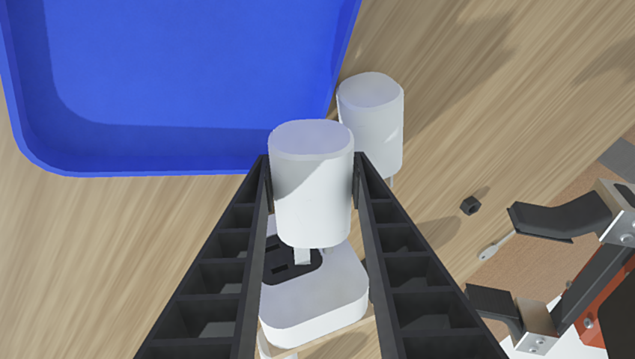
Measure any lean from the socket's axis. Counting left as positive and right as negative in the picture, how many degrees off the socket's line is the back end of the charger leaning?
-3°

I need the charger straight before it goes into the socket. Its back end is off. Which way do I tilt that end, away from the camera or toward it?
Toward the camera.

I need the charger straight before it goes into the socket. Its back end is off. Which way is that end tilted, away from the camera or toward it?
Away from the camera.

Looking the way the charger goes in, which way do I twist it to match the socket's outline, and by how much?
Counterclockwise, 20°

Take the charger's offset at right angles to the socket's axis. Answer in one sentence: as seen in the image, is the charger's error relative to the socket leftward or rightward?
Its error is rightward.

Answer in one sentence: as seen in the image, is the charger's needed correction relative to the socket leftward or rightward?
Its needed correction is leftward.

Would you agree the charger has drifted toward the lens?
Yes

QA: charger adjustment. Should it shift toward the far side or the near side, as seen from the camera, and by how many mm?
Far side, 9 mm

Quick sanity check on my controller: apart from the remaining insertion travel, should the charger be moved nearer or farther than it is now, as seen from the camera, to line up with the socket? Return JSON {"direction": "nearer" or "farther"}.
{"direction": "farther"}
